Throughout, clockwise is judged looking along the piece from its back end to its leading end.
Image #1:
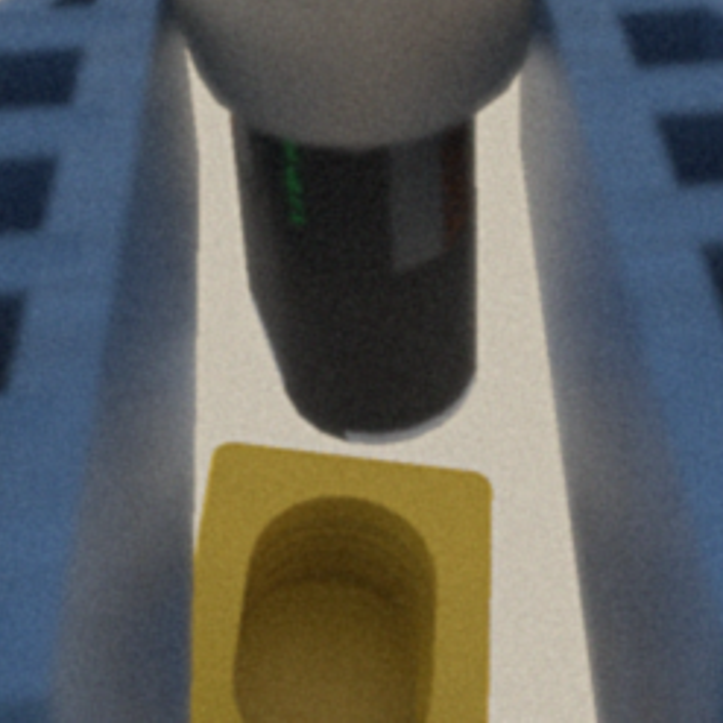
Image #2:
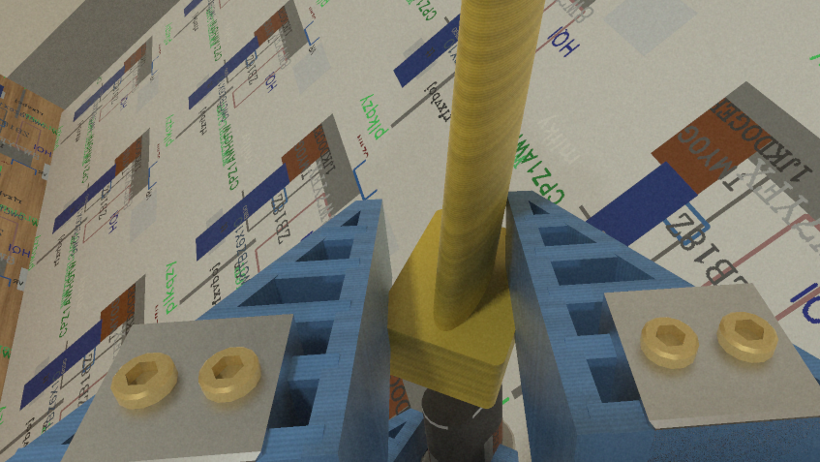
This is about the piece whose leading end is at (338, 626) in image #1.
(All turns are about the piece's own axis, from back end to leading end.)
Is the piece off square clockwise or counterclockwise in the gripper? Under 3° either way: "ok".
clockwise
